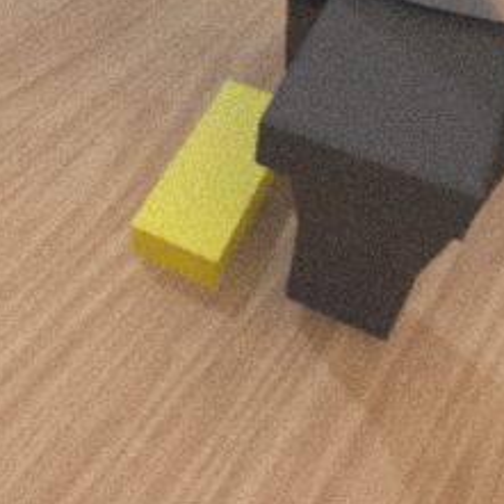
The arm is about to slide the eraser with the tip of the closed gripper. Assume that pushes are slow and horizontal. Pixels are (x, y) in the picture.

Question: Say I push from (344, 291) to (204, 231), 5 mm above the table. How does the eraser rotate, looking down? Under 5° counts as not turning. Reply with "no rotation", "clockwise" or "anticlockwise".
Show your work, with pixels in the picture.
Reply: In the picture, it goes mostly left.
The center of mass is at (221, 174).
The push's line passes below the center of mass.
Pushing left, below the center of mass, turns it clockwise.
Answer: clockwise
